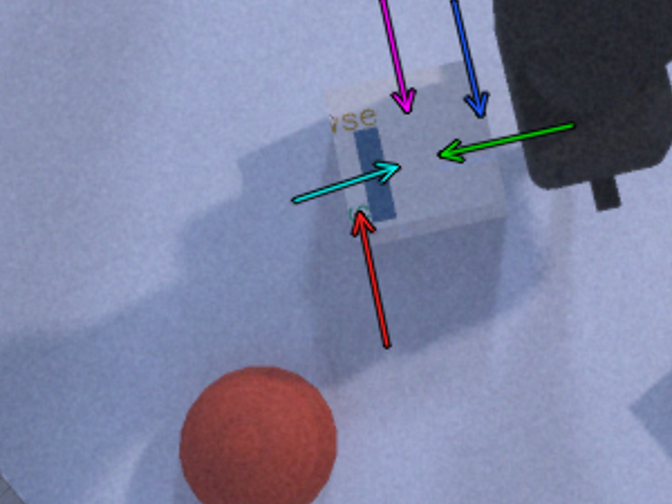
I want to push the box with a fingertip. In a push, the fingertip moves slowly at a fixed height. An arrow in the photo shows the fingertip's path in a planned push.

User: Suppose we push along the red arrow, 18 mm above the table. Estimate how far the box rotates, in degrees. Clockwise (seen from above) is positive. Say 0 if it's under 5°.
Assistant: 17
